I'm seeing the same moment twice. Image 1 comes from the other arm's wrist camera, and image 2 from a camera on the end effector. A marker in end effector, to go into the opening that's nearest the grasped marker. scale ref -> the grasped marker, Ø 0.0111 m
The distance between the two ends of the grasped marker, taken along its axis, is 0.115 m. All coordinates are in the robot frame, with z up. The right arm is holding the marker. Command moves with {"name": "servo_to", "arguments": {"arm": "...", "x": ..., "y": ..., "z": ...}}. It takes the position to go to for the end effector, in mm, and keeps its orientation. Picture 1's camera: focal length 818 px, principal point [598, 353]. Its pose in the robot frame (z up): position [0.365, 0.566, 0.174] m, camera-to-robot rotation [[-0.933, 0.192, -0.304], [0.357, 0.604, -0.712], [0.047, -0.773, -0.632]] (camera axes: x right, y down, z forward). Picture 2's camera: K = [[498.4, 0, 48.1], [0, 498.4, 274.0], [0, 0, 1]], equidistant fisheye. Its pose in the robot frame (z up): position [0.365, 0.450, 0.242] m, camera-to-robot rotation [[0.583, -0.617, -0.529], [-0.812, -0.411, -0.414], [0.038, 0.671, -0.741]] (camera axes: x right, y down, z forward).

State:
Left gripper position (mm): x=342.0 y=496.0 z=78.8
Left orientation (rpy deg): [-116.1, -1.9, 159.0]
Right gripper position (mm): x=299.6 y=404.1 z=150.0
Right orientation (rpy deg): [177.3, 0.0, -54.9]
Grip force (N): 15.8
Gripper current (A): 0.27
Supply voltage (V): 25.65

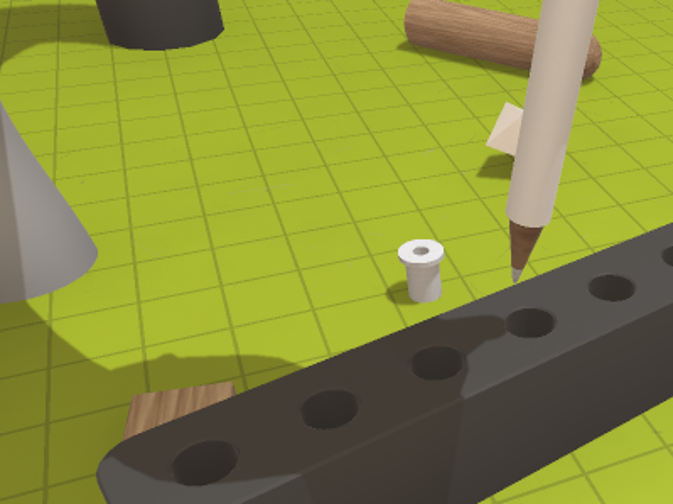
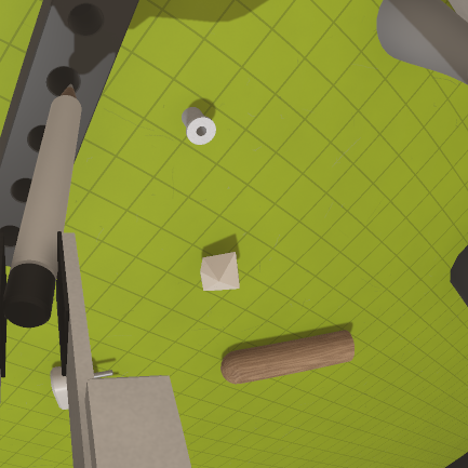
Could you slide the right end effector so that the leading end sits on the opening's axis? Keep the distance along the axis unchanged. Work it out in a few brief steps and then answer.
Now at x=299.6 y=404.1 z=150.0
Move by x=-4.2 y=-0.6 z=0.0
x: 299.6 - 4.2 = 295.4
y: 404.1 - 0.6 = 403.5
z: 150.0 + 0.0 = 150.0
Answer: {"name": "servo_to", "arguments": {"arm": "right", "x": 295.4, "y": 403.5, "z": 150.0}}

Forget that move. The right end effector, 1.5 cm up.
{"name": "servo_to", "arguments": {"arm": "right", "x": 299.6, "y": 404.1, "z": 165.0}}

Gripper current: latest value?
0.27 A
